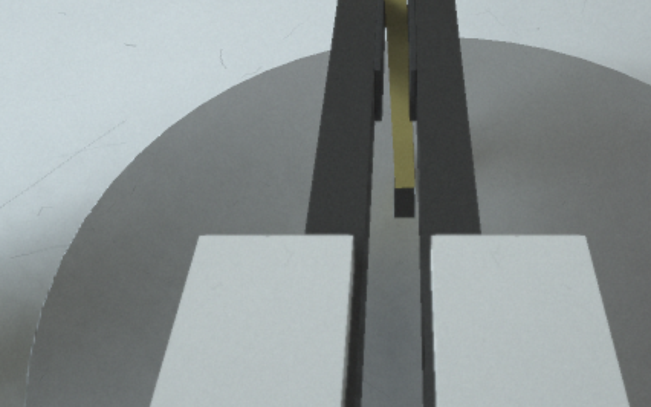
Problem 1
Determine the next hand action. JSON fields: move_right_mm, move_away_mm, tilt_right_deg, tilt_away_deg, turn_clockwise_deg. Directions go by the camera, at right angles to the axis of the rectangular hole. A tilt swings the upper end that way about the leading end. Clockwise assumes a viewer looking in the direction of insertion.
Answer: {"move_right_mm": -0.1, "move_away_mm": -4.9, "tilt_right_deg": 2, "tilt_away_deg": -8, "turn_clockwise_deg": 0}
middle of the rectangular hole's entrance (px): (404, 196)
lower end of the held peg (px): (405, 171)
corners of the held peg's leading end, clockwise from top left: (395, 155), (414, 155), (414, 187), (395, 188)
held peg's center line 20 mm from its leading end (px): (400, 87)
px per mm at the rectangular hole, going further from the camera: 3.7
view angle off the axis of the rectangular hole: 44 degrees
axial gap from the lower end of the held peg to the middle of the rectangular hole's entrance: 2.3 mm
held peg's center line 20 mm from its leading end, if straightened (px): (405, 95)
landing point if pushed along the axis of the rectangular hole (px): (405, 179)
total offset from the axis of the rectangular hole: 4.9 mm
